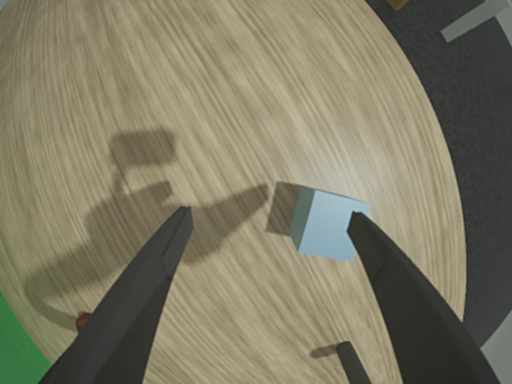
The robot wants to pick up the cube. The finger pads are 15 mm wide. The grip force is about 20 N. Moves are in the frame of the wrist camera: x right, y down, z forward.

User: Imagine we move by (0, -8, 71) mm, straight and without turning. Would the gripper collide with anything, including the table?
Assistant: Yes.
